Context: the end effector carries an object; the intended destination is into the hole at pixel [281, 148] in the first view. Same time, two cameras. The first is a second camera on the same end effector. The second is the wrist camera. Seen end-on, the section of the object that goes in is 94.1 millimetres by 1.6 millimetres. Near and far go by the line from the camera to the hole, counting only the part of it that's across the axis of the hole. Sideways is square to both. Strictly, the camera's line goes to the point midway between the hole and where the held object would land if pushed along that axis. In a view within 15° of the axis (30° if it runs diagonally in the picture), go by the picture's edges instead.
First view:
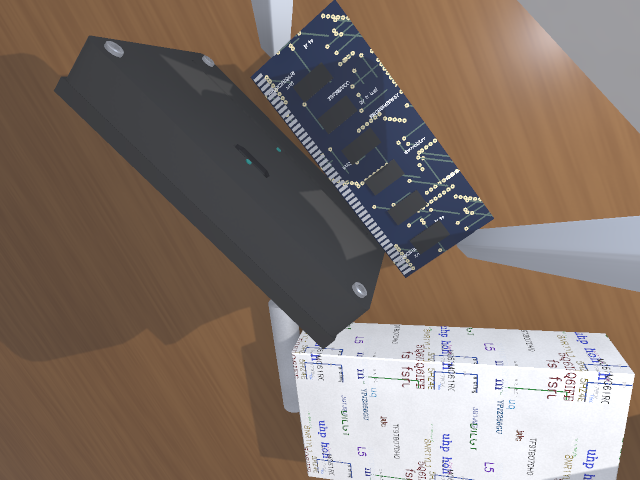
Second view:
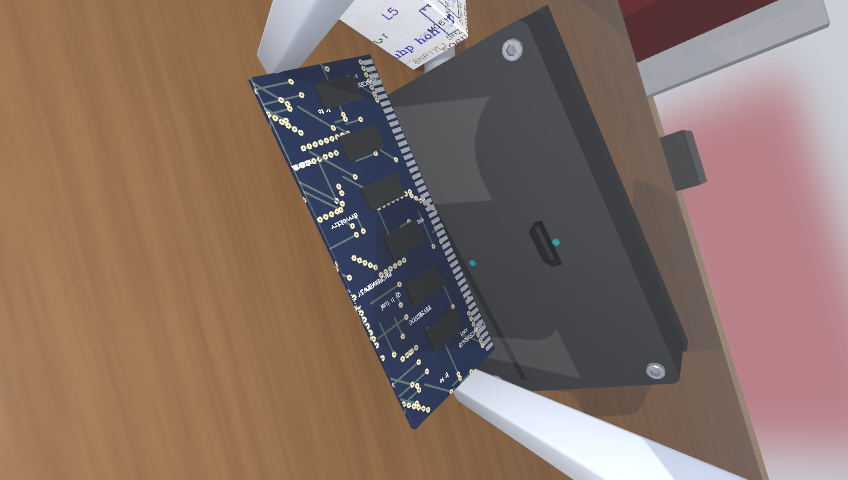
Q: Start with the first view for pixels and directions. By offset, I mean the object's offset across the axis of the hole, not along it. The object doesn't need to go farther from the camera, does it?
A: Yes, it does.
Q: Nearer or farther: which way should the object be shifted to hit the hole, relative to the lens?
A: Farther
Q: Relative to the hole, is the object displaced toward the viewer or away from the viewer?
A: Toward the viewer
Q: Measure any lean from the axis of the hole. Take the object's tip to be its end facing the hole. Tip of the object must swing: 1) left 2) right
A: 2
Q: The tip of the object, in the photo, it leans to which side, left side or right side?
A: left
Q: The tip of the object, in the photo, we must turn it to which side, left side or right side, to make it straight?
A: right
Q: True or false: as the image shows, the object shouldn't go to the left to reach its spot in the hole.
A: False
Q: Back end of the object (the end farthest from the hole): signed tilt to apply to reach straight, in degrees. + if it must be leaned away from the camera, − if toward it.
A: -8°
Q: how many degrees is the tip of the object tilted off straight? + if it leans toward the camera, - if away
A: +8°
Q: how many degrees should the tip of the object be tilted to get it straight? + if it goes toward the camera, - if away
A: -8°
